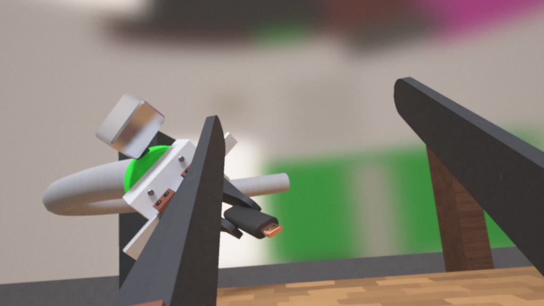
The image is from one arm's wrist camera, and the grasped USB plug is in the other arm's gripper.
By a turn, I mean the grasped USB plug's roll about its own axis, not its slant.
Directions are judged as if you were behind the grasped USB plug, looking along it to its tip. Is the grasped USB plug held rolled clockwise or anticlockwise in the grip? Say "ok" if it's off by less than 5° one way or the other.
Anticlockwise
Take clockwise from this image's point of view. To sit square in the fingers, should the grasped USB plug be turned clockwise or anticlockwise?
Anticlockwise
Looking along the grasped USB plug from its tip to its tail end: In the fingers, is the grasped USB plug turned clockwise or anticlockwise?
Clockwise
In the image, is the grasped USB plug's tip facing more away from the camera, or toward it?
Toward
